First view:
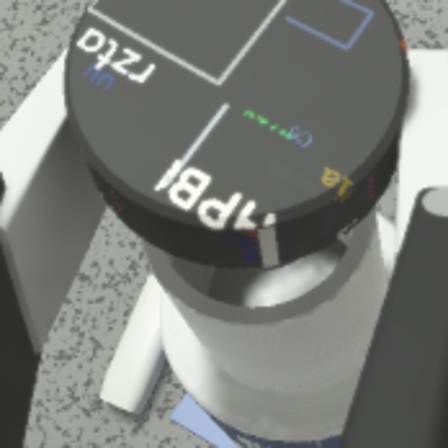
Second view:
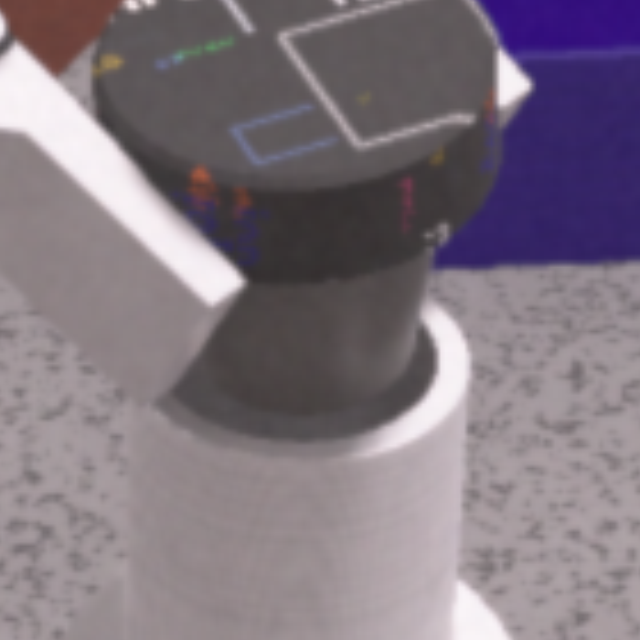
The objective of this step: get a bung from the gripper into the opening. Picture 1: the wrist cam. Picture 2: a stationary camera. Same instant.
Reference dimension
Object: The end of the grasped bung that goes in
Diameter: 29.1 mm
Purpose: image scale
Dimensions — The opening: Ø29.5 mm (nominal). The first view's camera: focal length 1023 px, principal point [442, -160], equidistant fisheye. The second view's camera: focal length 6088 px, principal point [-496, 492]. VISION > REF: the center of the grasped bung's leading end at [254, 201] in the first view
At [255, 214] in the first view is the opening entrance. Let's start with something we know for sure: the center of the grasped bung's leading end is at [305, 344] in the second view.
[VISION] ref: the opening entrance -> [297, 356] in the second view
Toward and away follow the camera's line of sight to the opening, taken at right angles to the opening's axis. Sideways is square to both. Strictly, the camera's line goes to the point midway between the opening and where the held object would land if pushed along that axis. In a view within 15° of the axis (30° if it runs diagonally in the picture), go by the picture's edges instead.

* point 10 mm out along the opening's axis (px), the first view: [244, 185]
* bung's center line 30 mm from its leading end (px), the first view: [239, 99]
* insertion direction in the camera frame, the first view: [0.00, 0.71, 0.71]
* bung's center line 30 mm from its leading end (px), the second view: [296, 120]
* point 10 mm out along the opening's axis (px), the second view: [300, 279]
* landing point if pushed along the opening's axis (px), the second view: [304, 360]
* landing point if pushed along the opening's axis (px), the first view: [256, 207]
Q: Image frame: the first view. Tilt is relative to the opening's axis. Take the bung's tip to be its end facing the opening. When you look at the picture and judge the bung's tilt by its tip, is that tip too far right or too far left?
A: The tip is too far left.
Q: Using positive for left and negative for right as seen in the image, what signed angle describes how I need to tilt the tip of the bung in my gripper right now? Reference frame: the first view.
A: -5°
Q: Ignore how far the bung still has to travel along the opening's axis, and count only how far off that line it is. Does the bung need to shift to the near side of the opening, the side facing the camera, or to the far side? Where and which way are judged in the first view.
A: near
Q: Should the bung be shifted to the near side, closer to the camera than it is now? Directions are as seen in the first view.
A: Yes
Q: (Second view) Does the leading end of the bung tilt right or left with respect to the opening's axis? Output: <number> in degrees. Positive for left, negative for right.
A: -3
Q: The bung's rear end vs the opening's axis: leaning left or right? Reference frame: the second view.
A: left
